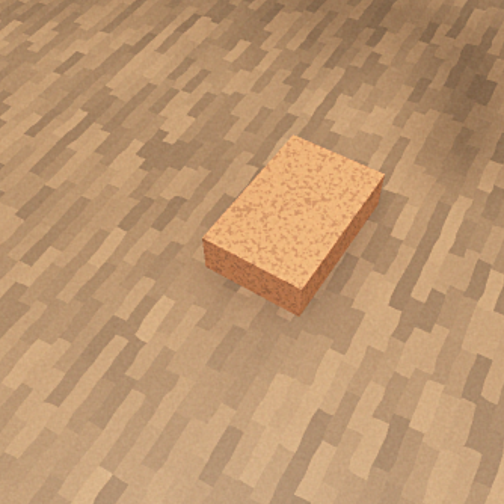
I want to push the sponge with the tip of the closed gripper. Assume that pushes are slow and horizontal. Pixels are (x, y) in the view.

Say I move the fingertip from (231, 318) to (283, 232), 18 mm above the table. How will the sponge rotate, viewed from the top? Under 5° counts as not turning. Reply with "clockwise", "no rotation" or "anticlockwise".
no rotation
